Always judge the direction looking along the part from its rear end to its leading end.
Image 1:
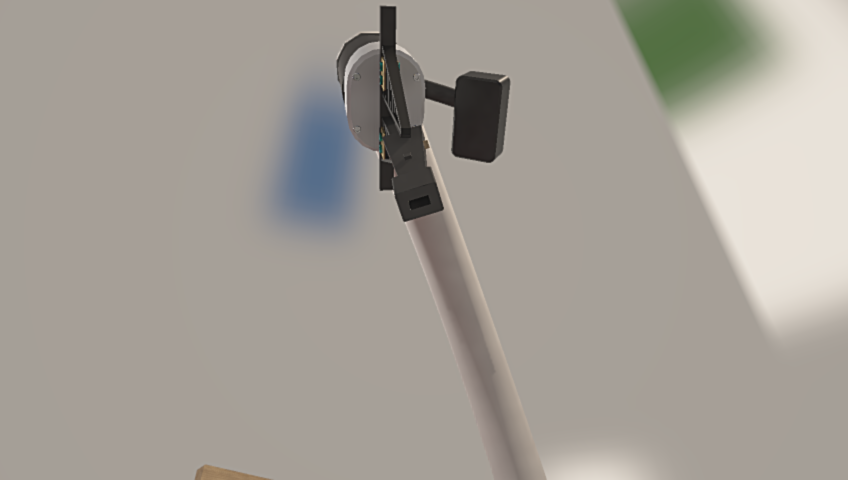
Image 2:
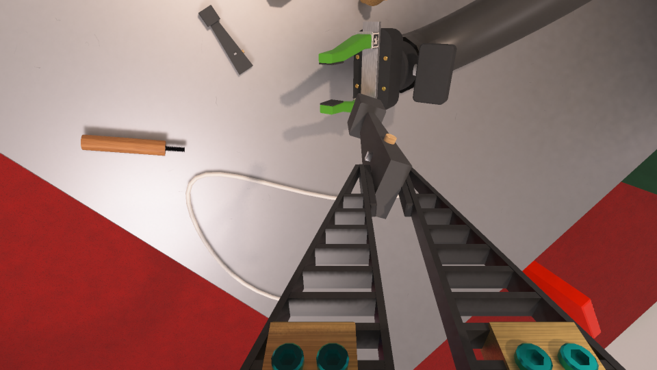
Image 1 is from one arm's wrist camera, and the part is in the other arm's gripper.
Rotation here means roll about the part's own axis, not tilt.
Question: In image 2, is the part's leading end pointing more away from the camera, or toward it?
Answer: Away

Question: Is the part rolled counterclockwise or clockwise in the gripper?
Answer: Clockwise
